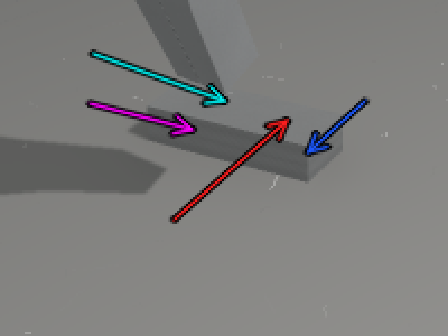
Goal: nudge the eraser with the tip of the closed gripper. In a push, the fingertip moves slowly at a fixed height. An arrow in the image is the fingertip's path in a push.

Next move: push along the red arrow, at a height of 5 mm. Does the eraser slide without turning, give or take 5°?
No
